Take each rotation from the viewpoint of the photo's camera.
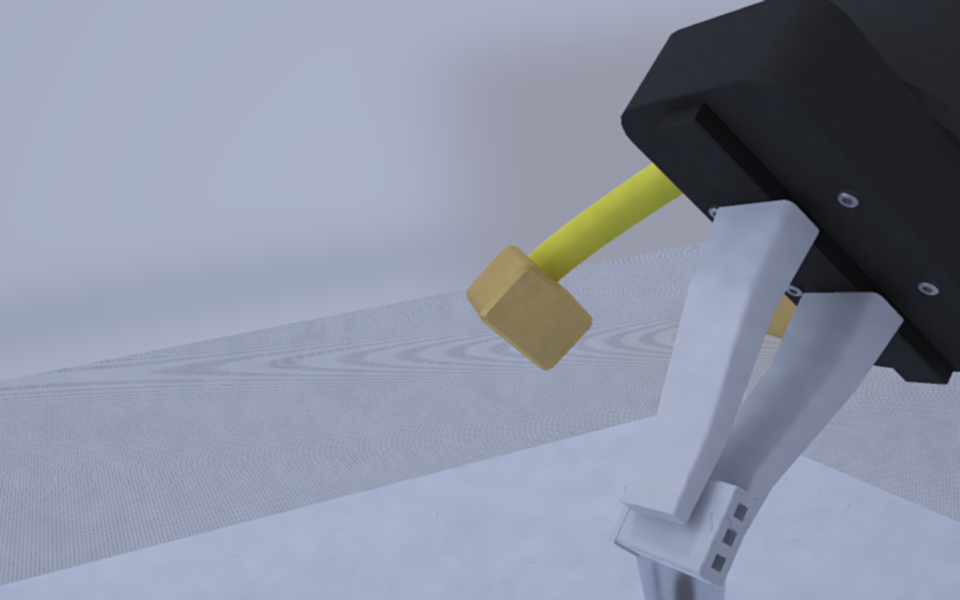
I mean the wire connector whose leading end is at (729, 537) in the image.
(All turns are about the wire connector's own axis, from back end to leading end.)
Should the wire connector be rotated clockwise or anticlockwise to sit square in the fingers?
Clockwise
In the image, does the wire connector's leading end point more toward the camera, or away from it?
Toward
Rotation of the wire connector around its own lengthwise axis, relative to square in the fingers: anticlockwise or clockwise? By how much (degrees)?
Anticlockwise, 7°
